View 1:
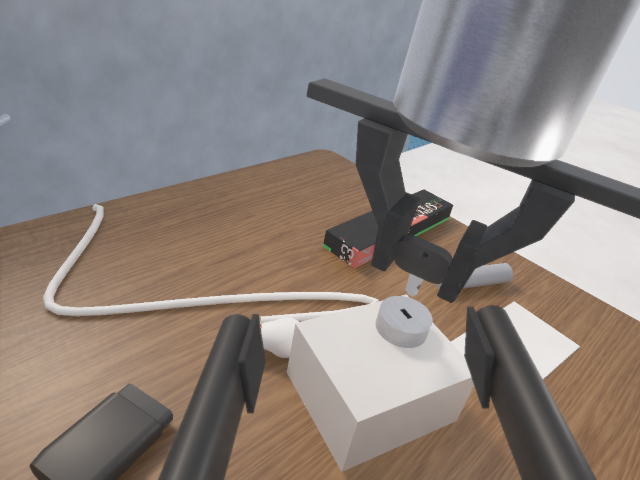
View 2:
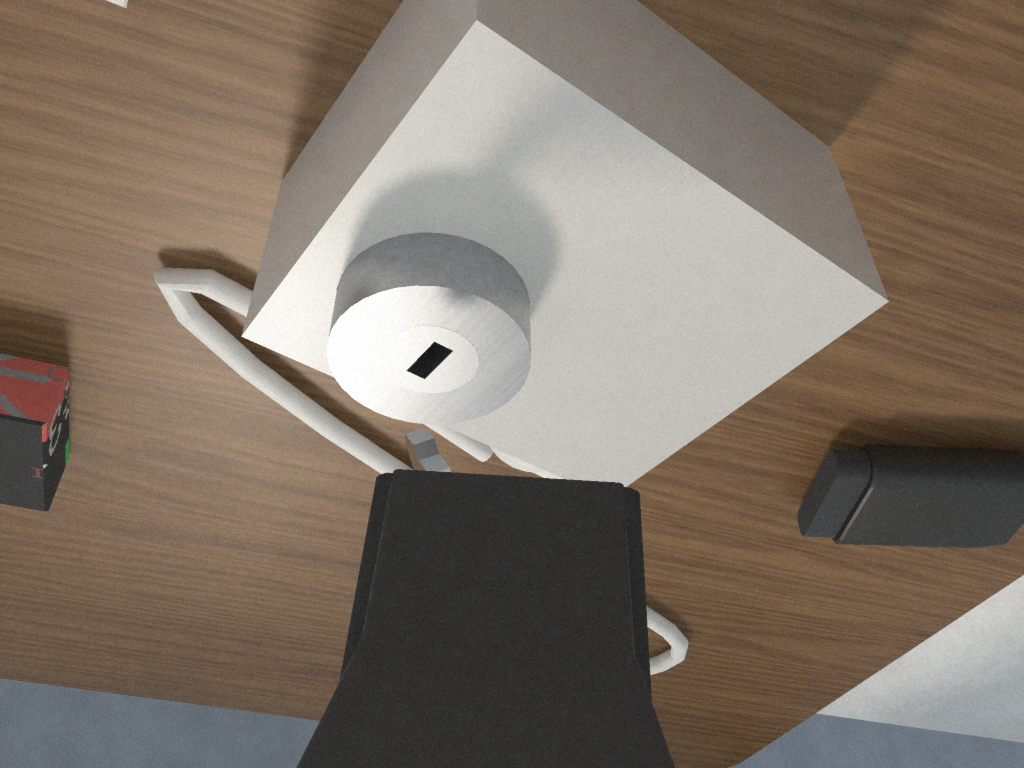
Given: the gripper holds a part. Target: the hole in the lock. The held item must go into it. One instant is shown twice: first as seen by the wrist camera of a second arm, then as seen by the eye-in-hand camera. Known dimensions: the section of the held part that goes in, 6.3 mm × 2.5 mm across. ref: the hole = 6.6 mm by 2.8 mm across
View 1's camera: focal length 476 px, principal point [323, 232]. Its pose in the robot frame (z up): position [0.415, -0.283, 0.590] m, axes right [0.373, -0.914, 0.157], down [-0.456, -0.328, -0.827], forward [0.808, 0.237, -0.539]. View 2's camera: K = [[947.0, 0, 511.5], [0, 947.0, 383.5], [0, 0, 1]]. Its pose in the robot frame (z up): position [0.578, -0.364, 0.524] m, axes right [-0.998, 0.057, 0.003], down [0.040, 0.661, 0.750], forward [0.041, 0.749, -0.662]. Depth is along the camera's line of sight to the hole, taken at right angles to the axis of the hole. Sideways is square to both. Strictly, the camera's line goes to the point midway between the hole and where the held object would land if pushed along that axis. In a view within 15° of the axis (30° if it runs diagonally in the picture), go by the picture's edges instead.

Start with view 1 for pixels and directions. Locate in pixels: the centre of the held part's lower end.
[411, 293]
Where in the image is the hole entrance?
[406, 313]
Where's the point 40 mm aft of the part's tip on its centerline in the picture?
[426, 246]
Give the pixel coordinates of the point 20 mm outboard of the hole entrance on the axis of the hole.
[417, 280]
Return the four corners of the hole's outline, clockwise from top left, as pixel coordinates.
[399, 309], [404, 308], [412, 317], [407, 319]
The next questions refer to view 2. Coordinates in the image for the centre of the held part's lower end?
[415, 436]
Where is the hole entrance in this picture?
[429, 360]
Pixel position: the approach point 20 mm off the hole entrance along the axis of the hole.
[419, 493]
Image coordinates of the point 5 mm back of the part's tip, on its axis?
[430, 466]
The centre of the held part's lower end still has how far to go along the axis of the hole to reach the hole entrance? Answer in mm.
11.5 mm
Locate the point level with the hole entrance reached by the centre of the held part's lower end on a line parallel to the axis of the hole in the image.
[421, 363]
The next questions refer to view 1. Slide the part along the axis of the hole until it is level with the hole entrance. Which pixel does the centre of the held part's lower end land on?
[405, 312]
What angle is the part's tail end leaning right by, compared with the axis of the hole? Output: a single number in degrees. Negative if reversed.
-1
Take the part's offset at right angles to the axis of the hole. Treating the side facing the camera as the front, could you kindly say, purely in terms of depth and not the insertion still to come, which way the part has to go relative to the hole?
Toward the front
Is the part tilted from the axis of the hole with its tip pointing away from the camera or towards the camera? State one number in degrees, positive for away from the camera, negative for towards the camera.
24
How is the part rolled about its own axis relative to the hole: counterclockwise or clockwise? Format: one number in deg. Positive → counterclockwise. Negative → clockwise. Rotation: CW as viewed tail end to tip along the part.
34
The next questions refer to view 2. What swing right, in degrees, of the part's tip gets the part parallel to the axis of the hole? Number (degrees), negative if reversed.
24
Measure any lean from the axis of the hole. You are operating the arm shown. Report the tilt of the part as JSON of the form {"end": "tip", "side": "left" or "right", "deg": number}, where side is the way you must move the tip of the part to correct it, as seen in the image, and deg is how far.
{"end": "tip", "side": "right", "deg": 24}
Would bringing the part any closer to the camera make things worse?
No
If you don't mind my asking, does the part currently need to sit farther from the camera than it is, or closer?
closer
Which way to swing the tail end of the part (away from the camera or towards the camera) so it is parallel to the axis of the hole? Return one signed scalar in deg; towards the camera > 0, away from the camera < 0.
-4
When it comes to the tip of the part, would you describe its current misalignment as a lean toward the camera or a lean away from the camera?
Away
